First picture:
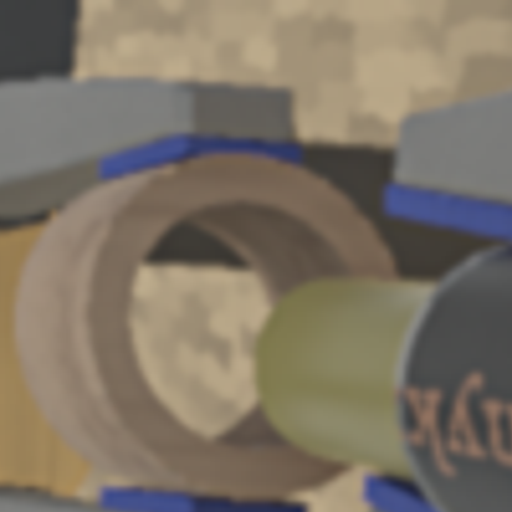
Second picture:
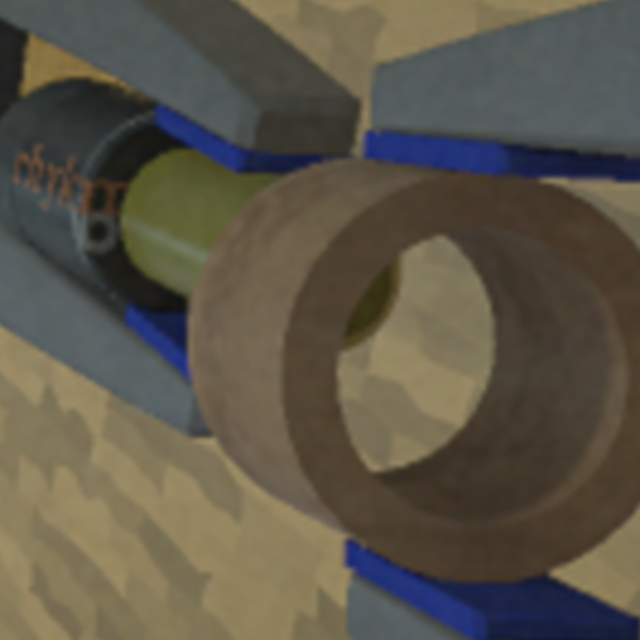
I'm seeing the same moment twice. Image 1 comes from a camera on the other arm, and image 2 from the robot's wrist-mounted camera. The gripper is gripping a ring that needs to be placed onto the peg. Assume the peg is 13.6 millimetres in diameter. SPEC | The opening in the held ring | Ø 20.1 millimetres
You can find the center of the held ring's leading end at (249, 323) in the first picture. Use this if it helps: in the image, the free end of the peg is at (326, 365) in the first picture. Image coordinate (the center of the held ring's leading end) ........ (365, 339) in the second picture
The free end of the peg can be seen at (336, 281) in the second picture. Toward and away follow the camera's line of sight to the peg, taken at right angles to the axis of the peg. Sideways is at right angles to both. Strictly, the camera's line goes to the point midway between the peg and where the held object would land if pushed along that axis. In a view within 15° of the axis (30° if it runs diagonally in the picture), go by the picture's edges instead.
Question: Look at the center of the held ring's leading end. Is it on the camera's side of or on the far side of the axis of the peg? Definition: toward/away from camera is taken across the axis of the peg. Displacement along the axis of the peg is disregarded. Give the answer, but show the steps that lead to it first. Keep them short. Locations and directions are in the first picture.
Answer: The first picture: leading end at (249, 323), peg at (326, 365)
The second picture: leading end at (365, 339), peg at (336, 281)
Let g be the gap along the axis, d the offset away from the first picture's camera, and s the offset downward in the first picture
s ≈ -2.4 mm
In the first picture it looks 6.0 mm out along the axis: 0.46 g - 0.89 d - 0.01 s = 6.0
In the second picture it looks 3.5 mm out along the axis: 0.54 g + 0.77 d - 0.35 s = 3.5
Solving: g = 8.3 mm, d = -2.4 mm
=> Camera's side
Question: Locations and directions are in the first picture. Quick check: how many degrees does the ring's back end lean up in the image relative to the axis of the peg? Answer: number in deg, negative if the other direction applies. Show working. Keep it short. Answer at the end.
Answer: Leading end at (249, 323)
10 mm back along its center line: (191, 328)
If it were straight, that would be at (196, 316)
The difference has a component of 11.9 px down in the image
At about 11.56 px/mm, that's 11.9 / 11.56 = 1.0 mm
Its back end leans asin(1.0 / 10) = 6° that way, so its leading end points up in the image
=> -6
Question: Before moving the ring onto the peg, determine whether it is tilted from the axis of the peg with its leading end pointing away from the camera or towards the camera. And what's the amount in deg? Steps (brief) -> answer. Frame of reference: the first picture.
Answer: Leading end at (249, 323)
10 mm back along its center line: (191, 328)
If it were straight, that would be at (196, 316)
The difference has a component of 3.5 px towards the camera
At about 11.31 px/mm, that's 3.5 / 11.31 = 0.3 mm
Its back end leans asin(0.3 / 10) = 2° that way, so its leading end points away from the camera
=> Away, 2°
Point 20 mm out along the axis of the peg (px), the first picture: (211, 347)
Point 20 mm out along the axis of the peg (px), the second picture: (495, 350)
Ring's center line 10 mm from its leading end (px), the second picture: (442, 363)
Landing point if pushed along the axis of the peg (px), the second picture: (307, 311)
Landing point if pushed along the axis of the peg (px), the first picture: (299, 329)
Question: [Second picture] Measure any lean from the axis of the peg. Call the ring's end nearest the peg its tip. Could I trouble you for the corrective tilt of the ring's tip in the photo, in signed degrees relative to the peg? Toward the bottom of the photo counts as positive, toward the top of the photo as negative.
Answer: -5°
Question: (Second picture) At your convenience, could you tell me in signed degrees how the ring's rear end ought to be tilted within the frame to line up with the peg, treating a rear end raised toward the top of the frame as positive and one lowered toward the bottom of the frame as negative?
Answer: -5°
